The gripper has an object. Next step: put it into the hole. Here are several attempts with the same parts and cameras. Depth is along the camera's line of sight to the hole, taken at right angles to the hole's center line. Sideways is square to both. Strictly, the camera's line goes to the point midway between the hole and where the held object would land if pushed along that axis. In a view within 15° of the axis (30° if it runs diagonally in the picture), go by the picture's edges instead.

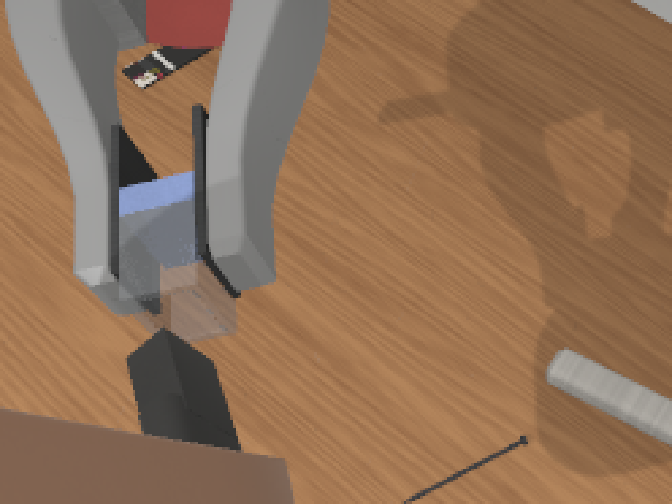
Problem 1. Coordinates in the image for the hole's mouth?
[180, 317]
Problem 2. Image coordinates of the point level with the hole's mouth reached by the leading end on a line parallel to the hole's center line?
[169, 305]
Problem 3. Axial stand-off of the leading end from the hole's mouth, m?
0.011 m

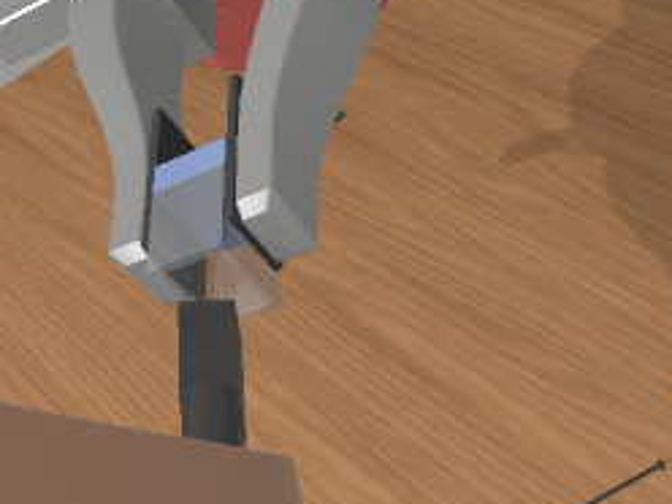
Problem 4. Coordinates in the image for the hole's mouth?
[215, 290]
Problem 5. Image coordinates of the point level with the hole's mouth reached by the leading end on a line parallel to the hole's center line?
[212, 290]
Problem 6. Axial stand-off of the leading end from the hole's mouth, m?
0.006 m

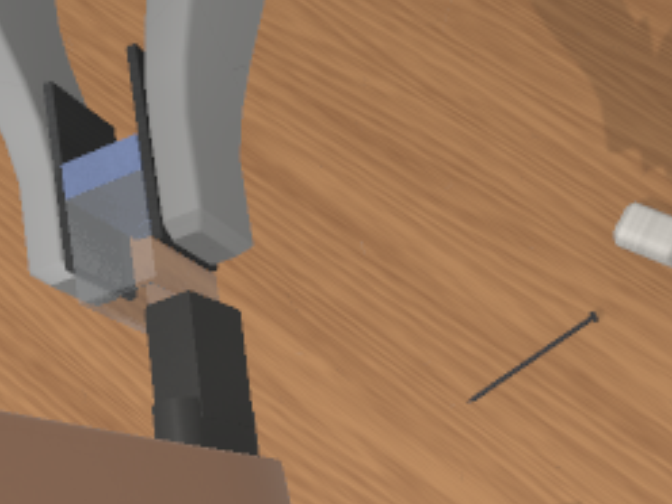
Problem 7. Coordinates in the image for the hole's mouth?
[152, 308]
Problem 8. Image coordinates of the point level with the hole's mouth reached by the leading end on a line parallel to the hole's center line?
[191, 290]
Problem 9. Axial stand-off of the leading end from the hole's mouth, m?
0.003 m

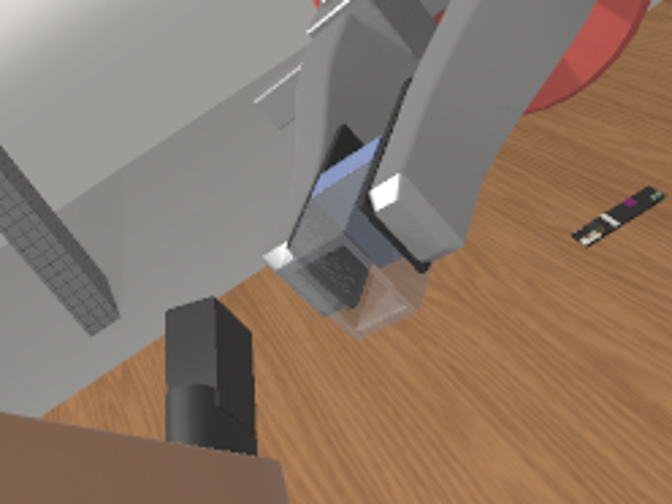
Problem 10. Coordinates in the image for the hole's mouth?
[349, 290]
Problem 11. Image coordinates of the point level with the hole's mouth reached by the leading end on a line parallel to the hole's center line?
[216, 304]
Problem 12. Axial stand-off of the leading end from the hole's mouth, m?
0.004 m

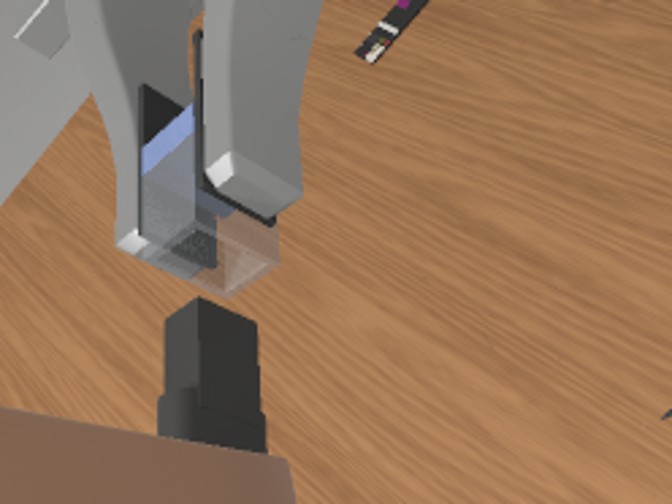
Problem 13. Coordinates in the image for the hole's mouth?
[212, 262]
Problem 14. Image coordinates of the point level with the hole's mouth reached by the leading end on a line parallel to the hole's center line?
[209, 262]
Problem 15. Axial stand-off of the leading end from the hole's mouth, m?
0.011 m

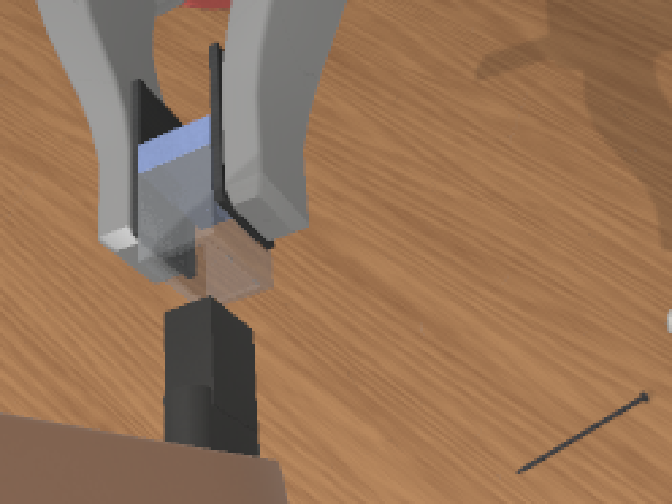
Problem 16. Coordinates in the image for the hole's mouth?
[208, 275]
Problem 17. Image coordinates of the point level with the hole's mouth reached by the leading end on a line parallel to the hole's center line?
[208, 275]
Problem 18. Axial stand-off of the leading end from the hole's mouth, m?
0.009 m

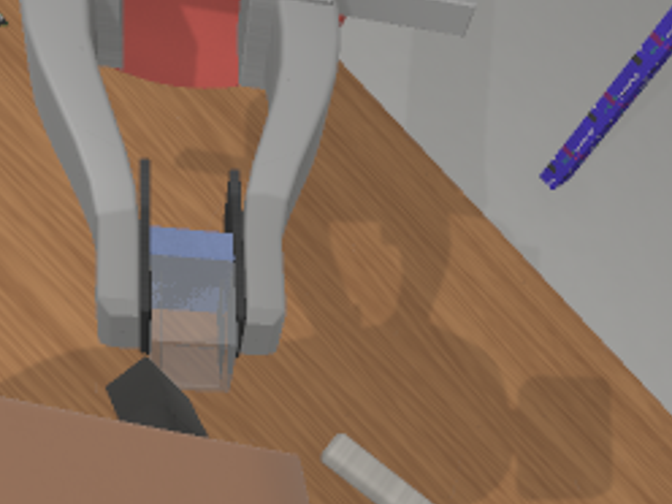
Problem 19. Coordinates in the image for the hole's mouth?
[192, 367]
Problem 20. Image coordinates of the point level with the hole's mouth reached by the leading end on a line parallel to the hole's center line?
[146, 366]
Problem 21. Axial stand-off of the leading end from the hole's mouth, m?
0.005 m

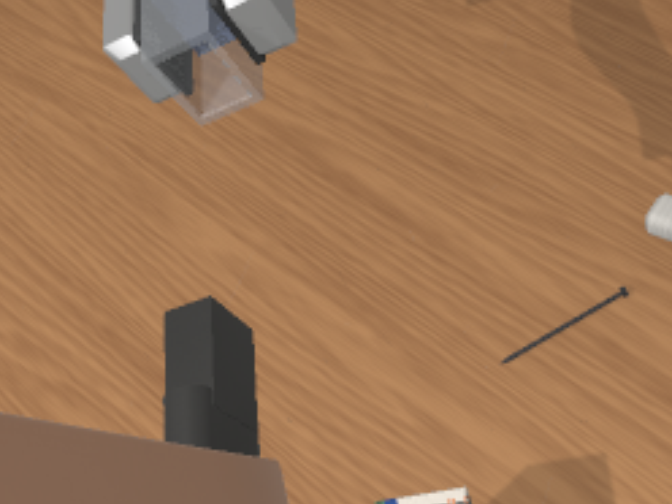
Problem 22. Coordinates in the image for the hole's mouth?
[204, 81]
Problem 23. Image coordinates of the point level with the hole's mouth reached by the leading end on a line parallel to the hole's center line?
[203, 80]
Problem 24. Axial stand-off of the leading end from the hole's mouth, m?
0.051 m
